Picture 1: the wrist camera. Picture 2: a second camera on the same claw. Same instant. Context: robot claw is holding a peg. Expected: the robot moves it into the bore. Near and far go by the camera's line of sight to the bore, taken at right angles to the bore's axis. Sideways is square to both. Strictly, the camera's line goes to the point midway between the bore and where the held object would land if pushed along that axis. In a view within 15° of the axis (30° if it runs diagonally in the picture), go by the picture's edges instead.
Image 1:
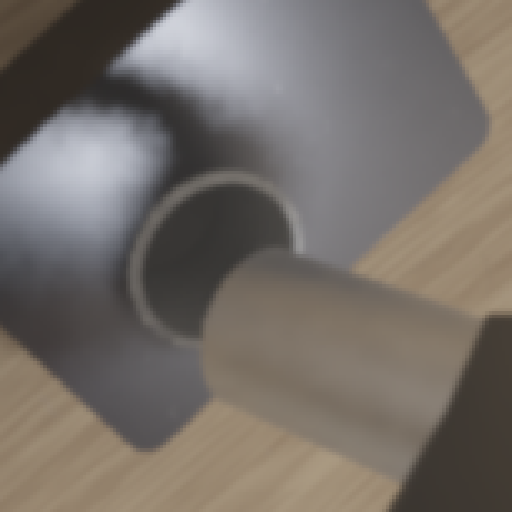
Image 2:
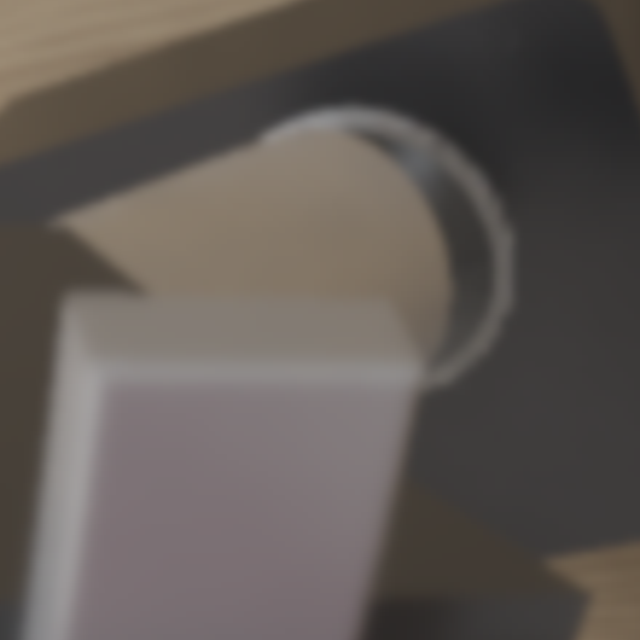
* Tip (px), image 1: (250, 324)
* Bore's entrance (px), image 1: (220, 263)
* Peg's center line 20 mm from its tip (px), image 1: (346, 362)
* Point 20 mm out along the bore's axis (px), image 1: (273, 310)
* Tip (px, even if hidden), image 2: (347, 258)
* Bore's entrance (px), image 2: (362, 259)
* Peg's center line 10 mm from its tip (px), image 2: (284, 287)
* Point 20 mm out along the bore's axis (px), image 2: (308, 345)
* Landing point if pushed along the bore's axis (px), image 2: (377, 210)
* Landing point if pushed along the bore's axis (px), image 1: (219, 295)
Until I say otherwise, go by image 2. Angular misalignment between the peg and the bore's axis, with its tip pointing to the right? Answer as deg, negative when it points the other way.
+21.4
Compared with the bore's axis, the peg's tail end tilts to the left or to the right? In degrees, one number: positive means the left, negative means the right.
+21.4
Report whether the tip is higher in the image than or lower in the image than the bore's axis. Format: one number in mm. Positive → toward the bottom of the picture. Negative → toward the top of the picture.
-6.0
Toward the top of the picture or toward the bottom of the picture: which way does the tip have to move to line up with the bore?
Down
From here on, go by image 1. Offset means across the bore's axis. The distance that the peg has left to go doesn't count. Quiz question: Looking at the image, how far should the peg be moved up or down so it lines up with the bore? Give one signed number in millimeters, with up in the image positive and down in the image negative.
+4.2 mm
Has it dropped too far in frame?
Yes
